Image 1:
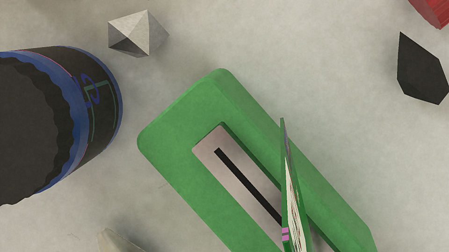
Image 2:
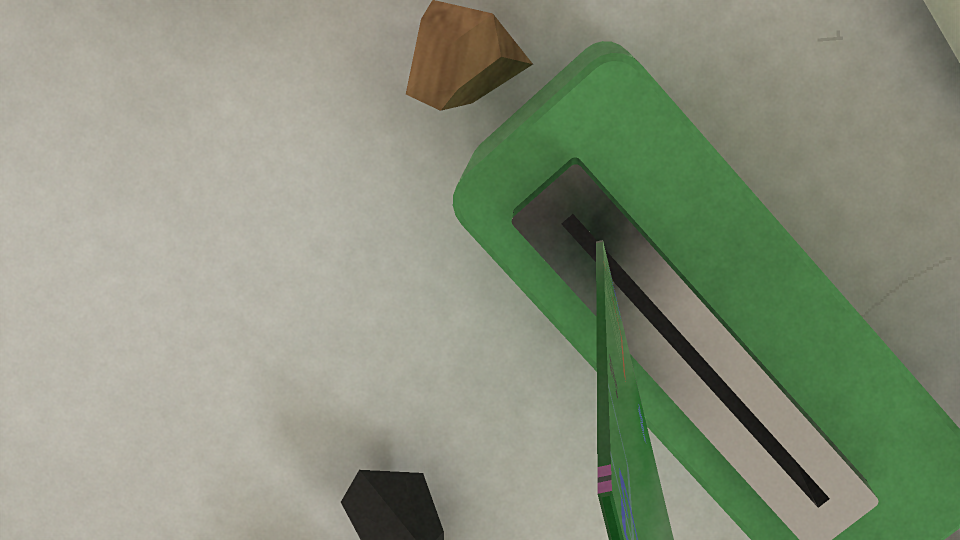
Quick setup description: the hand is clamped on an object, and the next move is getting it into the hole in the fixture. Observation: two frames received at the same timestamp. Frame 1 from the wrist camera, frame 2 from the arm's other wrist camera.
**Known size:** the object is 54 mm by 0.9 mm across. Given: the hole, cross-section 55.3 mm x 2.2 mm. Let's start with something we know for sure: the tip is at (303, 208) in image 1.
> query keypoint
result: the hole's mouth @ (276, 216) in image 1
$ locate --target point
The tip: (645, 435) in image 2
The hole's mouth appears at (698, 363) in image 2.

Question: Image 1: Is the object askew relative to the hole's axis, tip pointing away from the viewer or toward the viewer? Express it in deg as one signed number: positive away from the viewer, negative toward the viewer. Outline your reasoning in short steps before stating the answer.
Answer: If it were straight, the object would be seen about 18° from end-on
It's seen about 20° from end-on
Its rear end leans 20 - 18 = 2° away from the viewer, so its tip points toward the viewer
Answer: -2

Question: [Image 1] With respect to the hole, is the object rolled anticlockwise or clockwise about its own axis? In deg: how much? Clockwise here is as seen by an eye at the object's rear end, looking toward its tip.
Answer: Clockwise, 28°

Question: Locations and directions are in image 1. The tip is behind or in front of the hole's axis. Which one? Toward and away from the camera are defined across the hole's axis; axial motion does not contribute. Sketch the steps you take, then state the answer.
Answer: Image 1: tip at (303, 208), hole at (276, 216)
Image 2: tip at (645, 435), hole at (698, 363)
Let g be the gap along the axis, d the offset away from image 1's camera, and s the offset to the right in image 1
s ≈ 7.8 mm
In image 1 it looks -3.0 mm out along the axis: 0.33 g + 0.94 d - 0.06 s = -3.0
In image 2 it looks 6.7 mm out along the axis: 0.32 g - 0.88 d - 0.34 s = 6.7
Solving: g = 11.1 mm, d = -6.6 mm
Answer: In front

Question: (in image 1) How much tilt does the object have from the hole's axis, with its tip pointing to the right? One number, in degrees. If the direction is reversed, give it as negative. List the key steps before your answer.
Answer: Tip at (303, 208)
20 mm back along its center line: (306, 235)
If it were straight, that would be at (304, 233)
The difference has a component of 2.2 px to the right
At about 4.04 px/mm, that's 2.2 / 4.04 = 0.5 mm
Its rear end leans asin(0.5 / 20) = 1° that way, so its tip points to the left
Answer: -1

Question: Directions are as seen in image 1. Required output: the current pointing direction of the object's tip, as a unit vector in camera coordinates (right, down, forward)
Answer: [0.09, -0.20, 0.98]

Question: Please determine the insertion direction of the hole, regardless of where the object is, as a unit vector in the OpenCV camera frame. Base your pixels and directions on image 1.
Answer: [0.12, -0.18, 0.98]

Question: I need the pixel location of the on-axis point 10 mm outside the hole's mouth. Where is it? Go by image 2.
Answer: (706, 386)

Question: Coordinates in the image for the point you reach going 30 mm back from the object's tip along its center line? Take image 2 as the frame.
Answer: (657, 527)

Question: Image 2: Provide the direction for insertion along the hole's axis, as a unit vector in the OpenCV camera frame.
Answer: [0.06, -0.23, 0.97]

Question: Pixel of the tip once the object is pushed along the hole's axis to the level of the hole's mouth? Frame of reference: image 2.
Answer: (640, 407)

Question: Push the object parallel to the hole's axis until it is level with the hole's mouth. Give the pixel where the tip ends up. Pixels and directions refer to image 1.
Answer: (302, 196)

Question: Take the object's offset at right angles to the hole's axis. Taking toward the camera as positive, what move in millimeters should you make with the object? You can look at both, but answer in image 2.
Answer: 4.1 mm

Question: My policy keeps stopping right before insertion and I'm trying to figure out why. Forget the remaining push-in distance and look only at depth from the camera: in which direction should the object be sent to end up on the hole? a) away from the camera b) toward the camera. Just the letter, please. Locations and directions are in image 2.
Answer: b
